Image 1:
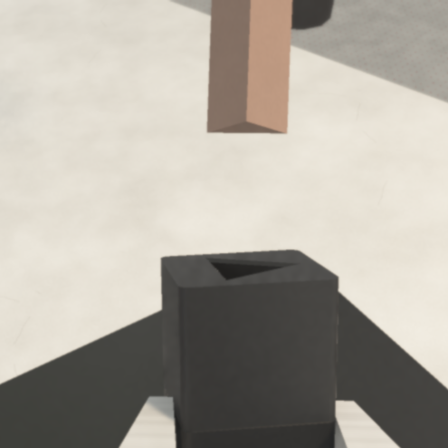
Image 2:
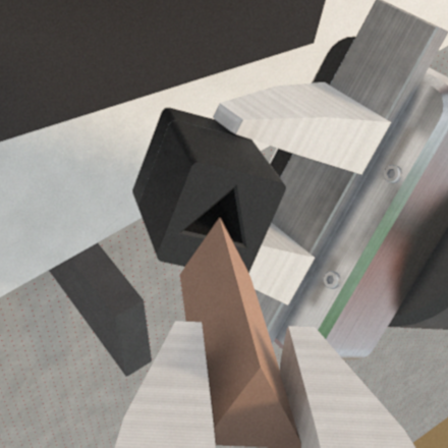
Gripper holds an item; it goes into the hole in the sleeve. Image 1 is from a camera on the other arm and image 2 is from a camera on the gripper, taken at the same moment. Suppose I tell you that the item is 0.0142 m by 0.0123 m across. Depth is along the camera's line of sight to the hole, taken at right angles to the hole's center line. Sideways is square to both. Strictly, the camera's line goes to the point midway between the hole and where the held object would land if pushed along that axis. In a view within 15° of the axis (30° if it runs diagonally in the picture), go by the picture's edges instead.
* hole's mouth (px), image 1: (243,266)
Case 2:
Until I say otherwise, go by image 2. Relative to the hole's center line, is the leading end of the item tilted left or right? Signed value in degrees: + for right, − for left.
5
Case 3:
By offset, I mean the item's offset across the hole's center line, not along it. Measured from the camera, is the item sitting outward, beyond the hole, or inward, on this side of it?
Inward
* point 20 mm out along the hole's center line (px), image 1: (243,147)
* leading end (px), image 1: (246,129)
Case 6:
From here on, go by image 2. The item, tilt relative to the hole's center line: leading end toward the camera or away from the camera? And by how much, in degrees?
away, 12°
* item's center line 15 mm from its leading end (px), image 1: (249,42)
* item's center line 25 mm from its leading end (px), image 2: (230,312)
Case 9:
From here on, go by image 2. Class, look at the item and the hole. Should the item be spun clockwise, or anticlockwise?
clockwise
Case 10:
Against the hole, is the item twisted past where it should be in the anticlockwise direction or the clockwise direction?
anticlockwise
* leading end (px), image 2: (216,256)
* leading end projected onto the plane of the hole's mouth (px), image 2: (190,204)
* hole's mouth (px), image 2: (221,222)
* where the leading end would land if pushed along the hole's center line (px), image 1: (246,255)
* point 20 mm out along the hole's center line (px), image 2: (246,269)
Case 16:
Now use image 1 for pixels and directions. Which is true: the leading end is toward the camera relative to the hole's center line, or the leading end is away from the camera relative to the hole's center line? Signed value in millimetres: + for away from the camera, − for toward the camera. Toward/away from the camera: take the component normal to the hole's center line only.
8.7
